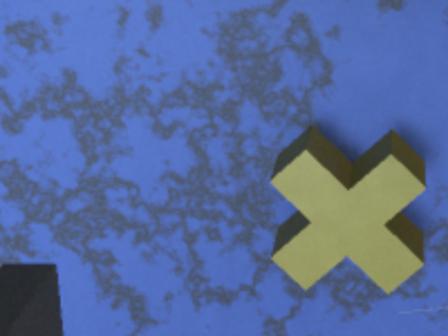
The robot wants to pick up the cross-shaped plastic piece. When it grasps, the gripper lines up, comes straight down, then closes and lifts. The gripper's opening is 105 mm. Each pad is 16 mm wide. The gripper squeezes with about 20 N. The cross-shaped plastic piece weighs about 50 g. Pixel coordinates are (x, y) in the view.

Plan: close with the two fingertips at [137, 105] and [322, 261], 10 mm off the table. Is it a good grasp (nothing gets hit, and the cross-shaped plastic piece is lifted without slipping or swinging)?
No.
